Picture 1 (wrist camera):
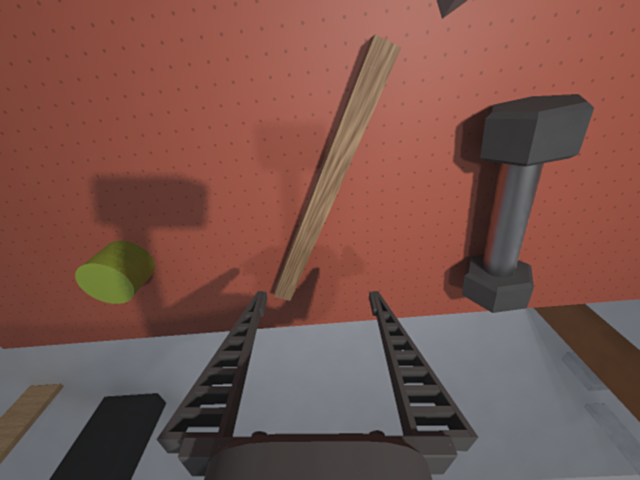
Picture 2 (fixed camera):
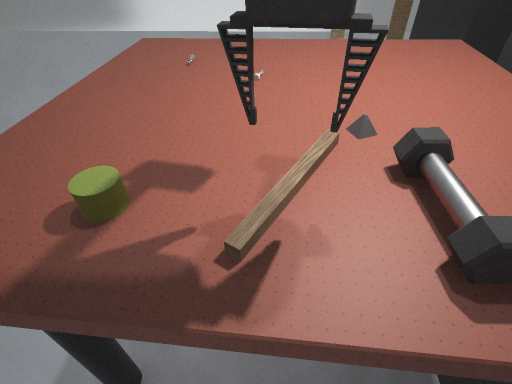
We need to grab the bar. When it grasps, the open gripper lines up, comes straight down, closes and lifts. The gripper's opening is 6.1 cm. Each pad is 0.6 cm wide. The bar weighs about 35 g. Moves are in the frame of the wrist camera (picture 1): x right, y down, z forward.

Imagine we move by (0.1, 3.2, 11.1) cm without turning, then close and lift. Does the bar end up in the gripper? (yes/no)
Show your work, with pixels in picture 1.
Open fingertips: (290, 302) and (349, 302)
Their height above the table: 1.0 cm
Way in: clear.
Between the pads: nothing. They close 0.6 cm to the side of it.
Answer: no

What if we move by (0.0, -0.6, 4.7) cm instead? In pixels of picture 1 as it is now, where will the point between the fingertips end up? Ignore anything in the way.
(318, 273)

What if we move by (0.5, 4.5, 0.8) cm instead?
(326, 362)
